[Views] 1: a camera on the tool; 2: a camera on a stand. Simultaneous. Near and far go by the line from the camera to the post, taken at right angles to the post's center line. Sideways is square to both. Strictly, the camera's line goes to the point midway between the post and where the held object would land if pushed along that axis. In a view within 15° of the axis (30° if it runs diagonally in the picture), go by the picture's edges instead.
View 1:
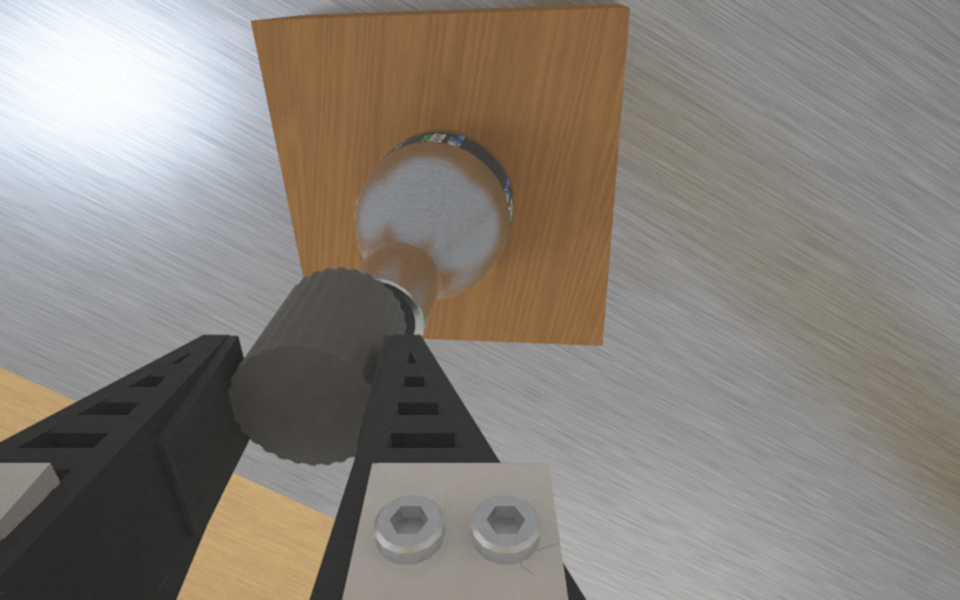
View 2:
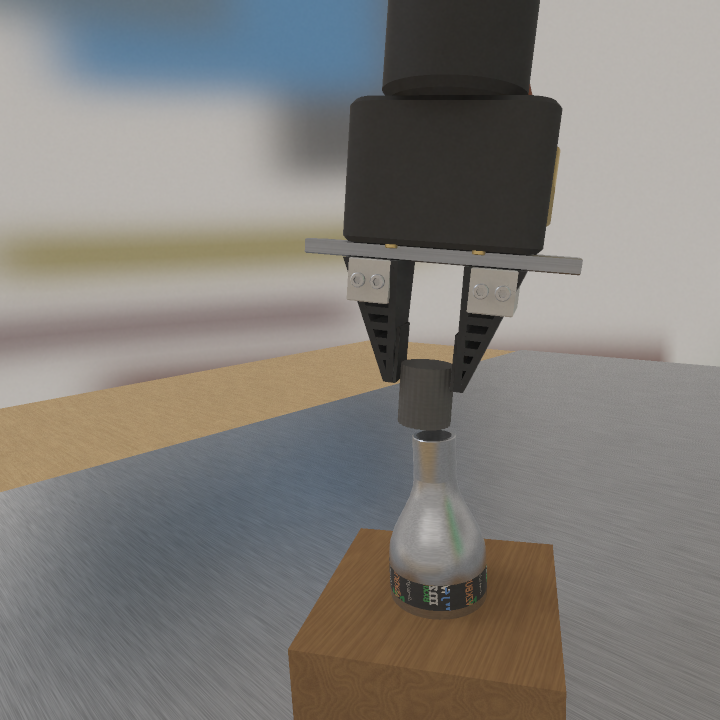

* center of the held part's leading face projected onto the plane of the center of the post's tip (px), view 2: (424, 432)
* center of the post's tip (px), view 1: (378, 320)
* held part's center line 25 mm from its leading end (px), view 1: (306, 406)
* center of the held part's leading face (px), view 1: (345, 321)
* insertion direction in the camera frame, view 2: [0.05, 0.98, 0.18]
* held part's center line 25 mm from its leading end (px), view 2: (427, 365)
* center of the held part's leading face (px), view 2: (423, 422)
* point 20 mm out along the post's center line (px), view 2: (432, 389)
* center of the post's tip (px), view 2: (433, 435)
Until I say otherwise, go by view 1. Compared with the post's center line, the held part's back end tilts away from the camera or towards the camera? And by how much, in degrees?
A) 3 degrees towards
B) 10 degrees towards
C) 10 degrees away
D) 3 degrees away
A
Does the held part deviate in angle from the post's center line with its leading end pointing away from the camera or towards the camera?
away
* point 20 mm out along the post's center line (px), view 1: (344, 381)
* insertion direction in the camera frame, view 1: [0.13, -0.48, 0.87]
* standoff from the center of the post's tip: 4.8 mm
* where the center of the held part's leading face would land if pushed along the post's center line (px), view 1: (354, 309)
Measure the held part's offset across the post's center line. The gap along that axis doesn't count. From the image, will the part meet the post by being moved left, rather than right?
No
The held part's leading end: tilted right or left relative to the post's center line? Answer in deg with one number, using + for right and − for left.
-4
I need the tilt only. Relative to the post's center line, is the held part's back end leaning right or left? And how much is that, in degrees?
right, 4 degrees
